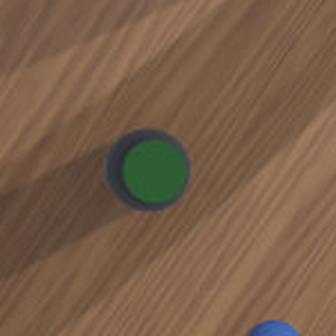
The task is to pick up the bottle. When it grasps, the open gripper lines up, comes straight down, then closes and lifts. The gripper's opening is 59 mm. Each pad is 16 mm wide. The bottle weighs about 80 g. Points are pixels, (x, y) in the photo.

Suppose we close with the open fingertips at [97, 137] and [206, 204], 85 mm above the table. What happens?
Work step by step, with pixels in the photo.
Way in: clear.
The fingers overlap it by 18 mm from their tips.
Width at the pads: 27 mm
Once gripped, the pads press on it head-on.
Weight: about 80 g
Center of mass: [144, 169], 0 mm horizontally from the middle of where it's gripped
The pads can hold that.
Answer: It's held firmly, and lifts cleanly.
